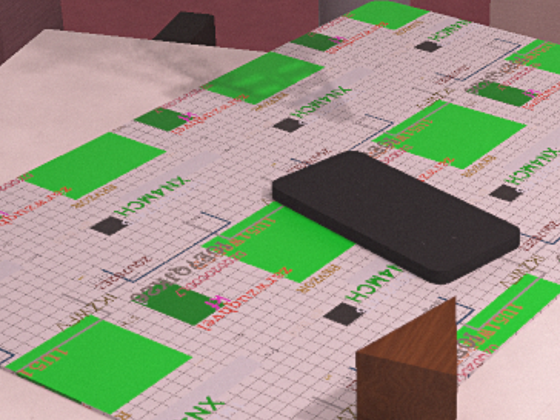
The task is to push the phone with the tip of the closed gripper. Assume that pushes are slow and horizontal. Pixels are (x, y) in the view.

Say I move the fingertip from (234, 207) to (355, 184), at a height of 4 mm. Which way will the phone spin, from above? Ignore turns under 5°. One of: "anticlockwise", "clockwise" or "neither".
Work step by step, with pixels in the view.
In the view, it goes mostly right.
The center of mass is at (393, 213).
The push's line passes above the center of mass.
Pushing right, above the center of mass, turns it clockwise.
Answer: clockwise
